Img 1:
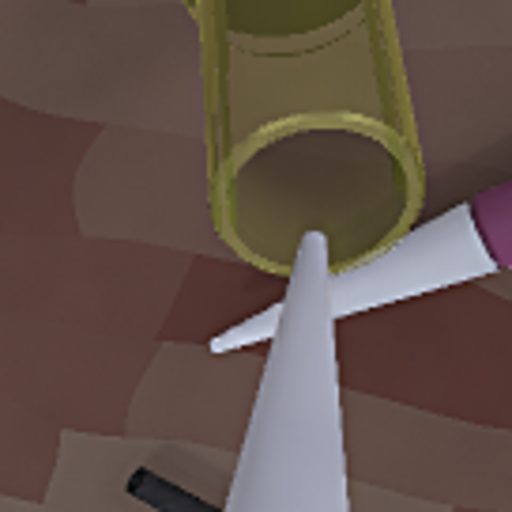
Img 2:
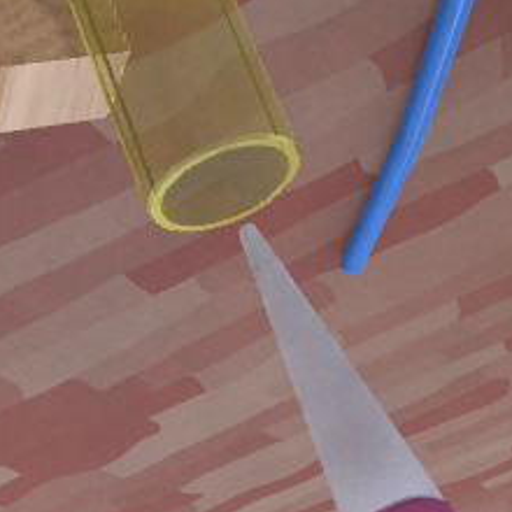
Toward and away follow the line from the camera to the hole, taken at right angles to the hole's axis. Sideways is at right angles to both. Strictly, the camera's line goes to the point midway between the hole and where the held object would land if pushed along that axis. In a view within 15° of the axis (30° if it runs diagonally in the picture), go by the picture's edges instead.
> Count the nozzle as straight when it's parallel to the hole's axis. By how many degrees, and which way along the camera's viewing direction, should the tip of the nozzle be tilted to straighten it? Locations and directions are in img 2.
7° toward the camera
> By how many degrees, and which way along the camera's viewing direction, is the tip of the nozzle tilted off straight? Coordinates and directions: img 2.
7° away from the camera
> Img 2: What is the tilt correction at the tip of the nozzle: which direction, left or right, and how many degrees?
Right, 4°
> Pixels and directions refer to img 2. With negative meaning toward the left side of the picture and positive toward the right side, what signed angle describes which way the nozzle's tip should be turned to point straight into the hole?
+4°
